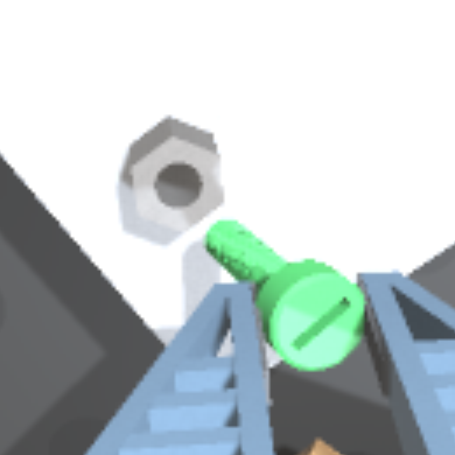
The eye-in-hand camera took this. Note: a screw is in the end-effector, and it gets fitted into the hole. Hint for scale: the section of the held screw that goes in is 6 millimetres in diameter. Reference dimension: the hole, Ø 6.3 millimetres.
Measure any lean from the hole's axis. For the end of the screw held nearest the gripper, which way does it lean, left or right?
right

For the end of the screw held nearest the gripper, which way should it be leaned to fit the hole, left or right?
left

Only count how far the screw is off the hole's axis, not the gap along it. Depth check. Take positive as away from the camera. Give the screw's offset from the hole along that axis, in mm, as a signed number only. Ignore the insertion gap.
+9

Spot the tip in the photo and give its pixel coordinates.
[224, 238]

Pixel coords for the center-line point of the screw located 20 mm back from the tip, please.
[278, 286]

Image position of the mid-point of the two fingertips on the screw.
[305, 292]

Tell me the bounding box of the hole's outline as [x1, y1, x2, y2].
[154, 162, 202, 208]

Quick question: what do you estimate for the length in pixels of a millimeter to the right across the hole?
7.6

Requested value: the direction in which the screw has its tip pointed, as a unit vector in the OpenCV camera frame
[-0.27, -0.35, 0.90]

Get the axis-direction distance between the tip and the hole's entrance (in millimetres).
1 mm

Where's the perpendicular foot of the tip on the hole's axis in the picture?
[178, 187]

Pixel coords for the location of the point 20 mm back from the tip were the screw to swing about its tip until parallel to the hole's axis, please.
[240, 299]

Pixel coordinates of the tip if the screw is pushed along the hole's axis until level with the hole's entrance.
[223, 236]
